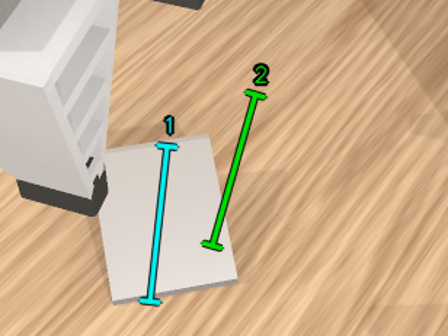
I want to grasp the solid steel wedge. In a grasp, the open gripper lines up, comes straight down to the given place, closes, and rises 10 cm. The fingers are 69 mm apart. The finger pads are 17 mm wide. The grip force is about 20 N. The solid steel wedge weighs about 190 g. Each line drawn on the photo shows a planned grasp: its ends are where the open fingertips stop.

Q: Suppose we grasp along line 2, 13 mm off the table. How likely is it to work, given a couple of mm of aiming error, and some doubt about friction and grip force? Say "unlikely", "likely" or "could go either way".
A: unlikely
